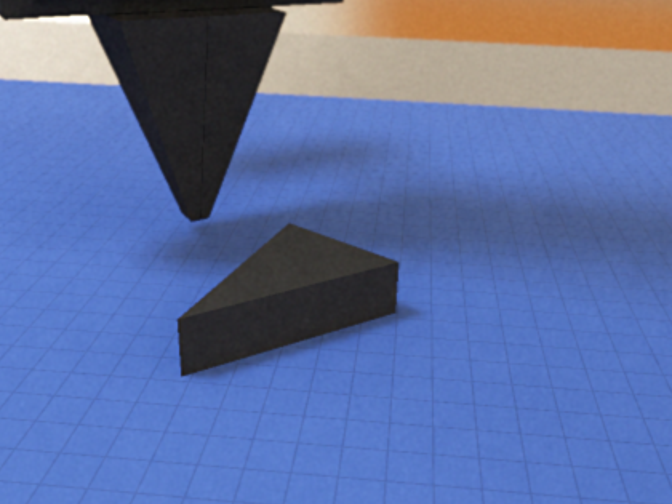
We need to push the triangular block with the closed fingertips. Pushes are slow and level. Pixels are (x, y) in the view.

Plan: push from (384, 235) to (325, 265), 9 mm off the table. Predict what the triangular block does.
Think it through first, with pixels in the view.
In the view, it goes mostly left.
The center of mass is at (294, 290). Projected to the push's height, it's at (294, 283).
The push's line passes through the center of mass.
Pushing left, through the center of mass, slides it with almost no turn.
Answer: It slides along with almost no turn.
